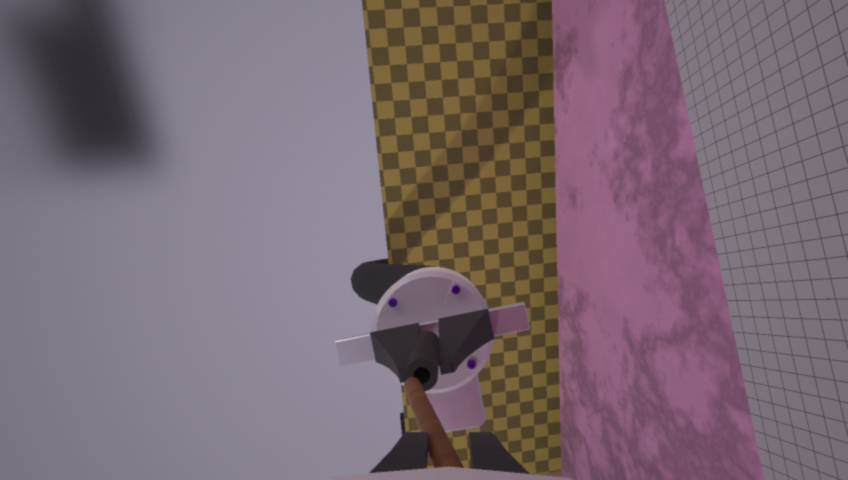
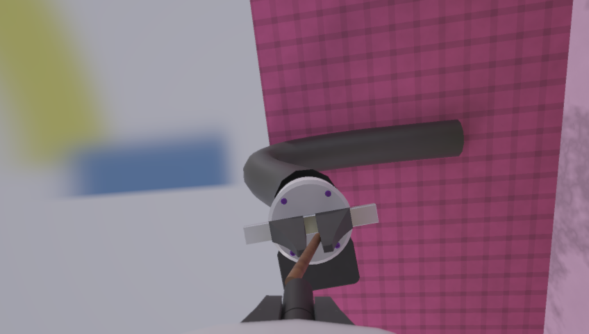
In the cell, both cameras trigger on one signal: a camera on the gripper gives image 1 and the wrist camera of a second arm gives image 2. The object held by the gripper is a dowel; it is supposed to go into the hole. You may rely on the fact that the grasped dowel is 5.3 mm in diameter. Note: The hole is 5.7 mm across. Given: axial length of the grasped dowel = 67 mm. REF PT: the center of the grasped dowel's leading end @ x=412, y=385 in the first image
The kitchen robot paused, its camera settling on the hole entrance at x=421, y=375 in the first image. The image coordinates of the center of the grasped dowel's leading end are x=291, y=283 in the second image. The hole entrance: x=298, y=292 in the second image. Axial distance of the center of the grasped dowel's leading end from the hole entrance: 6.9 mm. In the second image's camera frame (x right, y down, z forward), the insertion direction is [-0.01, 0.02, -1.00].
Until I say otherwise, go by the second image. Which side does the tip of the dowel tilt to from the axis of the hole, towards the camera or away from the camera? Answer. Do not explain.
Away
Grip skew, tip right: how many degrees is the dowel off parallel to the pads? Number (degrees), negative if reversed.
-13
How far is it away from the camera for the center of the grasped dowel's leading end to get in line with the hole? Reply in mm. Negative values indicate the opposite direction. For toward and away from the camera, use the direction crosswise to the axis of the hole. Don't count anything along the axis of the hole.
1
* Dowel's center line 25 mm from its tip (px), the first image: x=425, y=416
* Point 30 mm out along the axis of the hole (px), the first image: x=415, y=411
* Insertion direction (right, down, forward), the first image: [0.04, 0.01, 1.00]
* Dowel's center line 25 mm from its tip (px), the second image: x=304, y=260
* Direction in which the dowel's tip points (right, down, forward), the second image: [-0.22, 0.04, -0.97]
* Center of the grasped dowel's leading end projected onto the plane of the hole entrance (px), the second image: x=290, y=290
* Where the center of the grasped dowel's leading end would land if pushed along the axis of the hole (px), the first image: x=413, y=378
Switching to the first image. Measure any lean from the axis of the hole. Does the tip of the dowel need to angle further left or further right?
Further right
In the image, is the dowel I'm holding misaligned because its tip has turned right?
No
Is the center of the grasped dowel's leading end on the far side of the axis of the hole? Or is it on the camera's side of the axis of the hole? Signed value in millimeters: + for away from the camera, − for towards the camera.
2
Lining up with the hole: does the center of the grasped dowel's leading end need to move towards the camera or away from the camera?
Towards
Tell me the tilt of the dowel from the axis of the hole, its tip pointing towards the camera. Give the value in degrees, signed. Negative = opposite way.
-3
